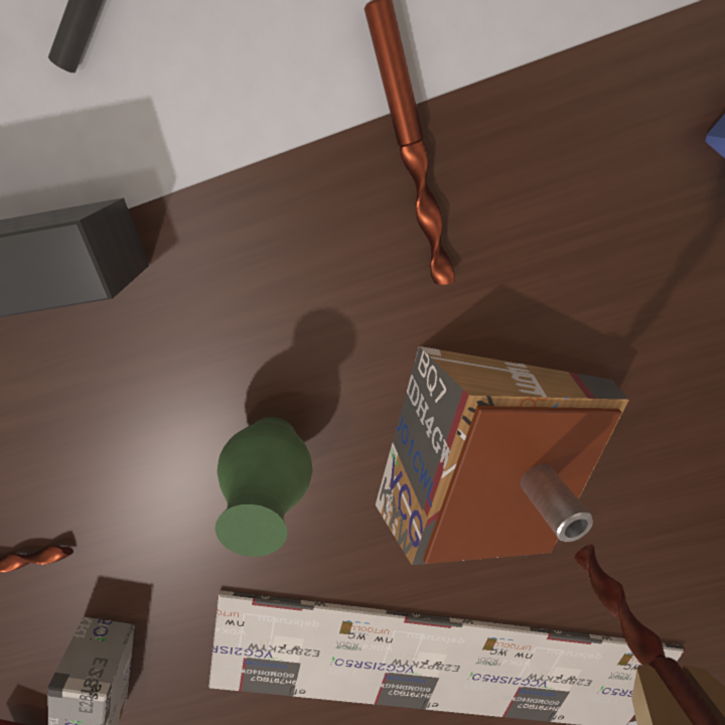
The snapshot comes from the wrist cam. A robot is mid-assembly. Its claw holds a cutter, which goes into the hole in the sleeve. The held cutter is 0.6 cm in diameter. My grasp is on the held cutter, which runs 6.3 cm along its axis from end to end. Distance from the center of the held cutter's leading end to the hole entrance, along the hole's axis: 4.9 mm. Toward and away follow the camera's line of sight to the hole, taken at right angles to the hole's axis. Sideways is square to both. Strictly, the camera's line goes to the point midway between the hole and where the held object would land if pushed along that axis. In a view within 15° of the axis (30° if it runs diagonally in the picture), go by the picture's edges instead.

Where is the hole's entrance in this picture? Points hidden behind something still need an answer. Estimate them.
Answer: (576, 528)

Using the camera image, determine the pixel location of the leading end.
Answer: (584, 552)

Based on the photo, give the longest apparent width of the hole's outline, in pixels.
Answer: 26

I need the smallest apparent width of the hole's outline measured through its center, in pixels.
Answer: 15

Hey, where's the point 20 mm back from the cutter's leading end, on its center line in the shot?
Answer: (622, 610)

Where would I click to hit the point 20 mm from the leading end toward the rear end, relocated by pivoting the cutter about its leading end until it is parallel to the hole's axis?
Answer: (640, 626)

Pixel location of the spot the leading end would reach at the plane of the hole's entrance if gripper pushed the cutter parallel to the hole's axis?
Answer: (572, 537)

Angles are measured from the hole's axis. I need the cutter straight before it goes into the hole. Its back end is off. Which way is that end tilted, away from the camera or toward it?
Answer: Toward the camera.

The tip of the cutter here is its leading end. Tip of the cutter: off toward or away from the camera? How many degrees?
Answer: Away, 22°

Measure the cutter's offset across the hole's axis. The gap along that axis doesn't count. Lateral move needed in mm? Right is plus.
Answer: 2.1 mm

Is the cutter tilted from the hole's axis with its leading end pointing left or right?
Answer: right

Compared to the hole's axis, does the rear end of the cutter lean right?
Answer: no

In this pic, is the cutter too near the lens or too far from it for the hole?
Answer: Too far
